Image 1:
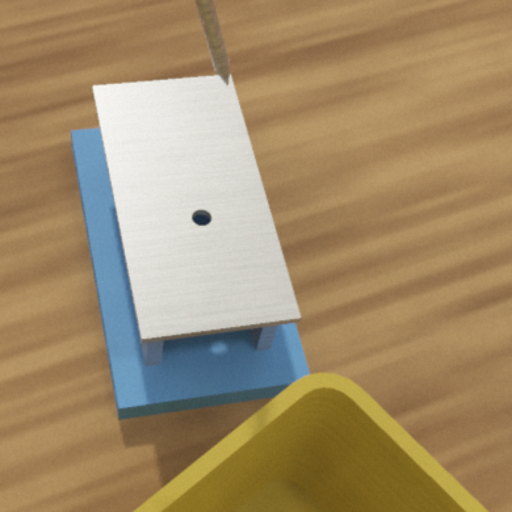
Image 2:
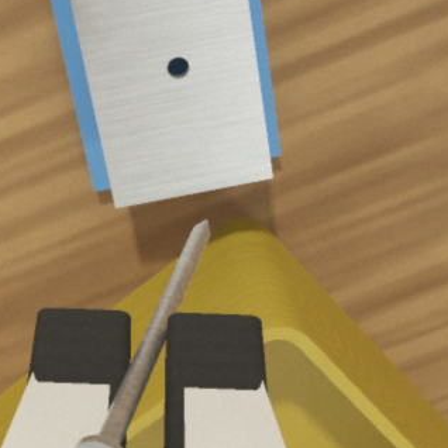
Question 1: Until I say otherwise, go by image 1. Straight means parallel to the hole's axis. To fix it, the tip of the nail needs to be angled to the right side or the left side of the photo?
It needs to be angled to the left side.

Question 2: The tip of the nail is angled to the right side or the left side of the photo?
It is angled to the right side.

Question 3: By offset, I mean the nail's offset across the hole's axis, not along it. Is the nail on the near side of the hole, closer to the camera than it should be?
Yes
